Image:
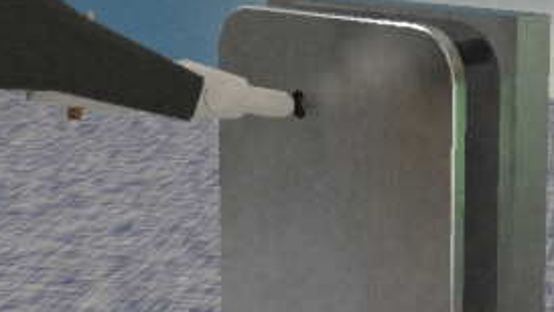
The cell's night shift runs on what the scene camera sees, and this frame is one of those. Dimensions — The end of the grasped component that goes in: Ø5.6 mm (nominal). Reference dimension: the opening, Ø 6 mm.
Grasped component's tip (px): (290, 106)
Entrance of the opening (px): (299, 104)
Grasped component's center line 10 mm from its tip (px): (248, 99)
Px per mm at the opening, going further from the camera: 2.9
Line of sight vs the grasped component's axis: 59°
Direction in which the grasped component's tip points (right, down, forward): [0.86, 0.14, 0.49]
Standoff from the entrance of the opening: 2 mm
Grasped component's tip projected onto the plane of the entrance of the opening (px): (299, 104)
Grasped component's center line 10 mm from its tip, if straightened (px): (251, 110)
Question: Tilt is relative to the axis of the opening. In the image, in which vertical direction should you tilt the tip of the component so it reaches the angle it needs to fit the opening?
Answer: Up
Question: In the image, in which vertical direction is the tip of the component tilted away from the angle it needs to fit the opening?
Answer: Down
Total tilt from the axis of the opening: 15°
